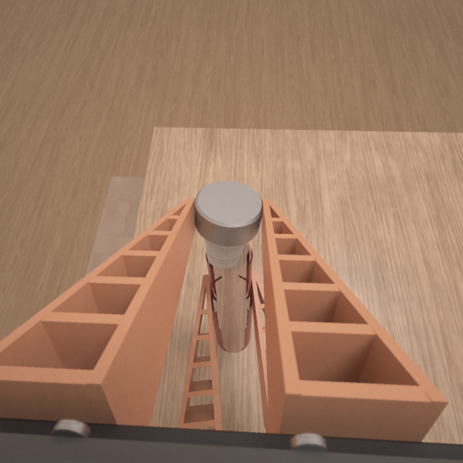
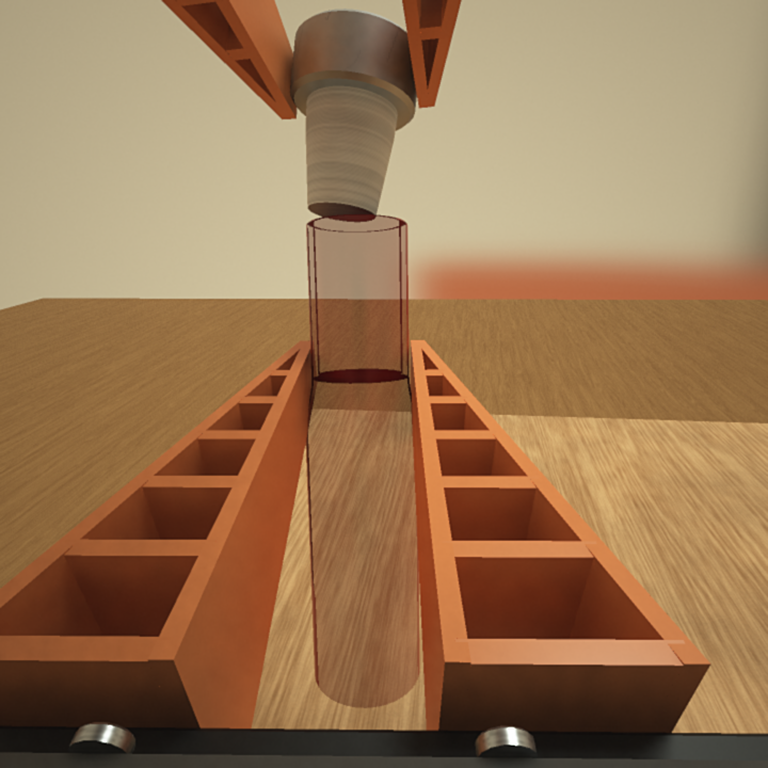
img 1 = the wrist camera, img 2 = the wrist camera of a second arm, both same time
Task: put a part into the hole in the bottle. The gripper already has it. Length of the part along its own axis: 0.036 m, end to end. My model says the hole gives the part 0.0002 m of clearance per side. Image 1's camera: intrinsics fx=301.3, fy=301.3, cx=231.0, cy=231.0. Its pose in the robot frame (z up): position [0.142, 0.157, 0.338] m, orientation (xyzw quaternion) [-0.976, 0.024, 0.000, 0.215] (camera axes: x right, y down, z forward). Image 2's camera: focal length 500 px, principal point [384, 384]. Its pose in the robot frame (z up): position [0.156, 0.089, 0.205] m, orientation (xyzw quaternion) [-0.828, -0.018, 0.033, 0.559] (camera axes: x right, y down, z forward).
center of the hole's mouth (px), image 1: [229, 253]
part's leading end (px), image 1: [223, 255]
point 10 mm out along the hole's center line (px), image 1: [228, 241]
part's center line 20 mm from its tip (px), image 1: [226, 227]
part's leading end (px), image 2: [341, 212]
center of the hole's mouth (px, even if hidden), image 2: [357, 224]
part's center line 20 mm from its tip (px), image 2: [351, 122]
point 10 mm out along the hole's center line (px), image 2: [356, 179]
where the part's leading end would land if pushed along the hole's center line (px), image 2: [342, 222]
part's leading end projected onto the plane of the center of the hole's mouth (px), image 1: [223, 258]
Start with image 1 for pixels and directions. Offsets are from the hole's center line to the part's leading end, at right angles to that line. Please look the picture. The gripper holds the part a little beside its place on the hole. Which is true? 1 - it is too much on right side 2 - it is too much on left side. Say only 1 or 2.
2
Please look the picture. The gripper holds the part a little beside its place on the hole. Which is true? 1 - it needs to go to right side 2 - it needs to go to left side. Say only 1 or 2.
1
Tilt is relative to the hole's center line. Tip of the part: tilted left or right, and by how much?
Left by 7°
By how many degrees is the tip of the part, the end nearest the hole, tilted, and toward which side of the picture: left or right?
7° to the left
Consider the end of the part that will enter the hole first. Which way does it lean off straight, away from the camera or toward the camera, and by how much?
Toward the camera, 4°
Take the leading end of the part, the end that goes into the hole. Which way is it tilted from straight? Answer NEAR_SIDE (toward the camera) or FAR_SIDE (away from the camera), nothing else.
NEAR_SIDE
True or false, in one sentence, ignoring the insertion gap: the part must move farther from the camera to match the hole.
True, it must move farther from the camera.
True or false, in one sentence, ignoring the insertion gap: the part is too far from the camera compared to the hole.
False, it is not too far from the camera.
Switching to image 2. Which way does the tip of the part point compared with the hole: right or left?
Left
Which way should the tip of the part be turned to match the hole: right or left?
Right
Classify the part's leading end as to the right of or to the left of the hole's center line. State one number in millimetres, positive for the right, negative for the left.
-3
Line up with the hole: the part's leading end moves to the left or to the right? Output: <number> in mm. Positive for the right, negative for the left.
3
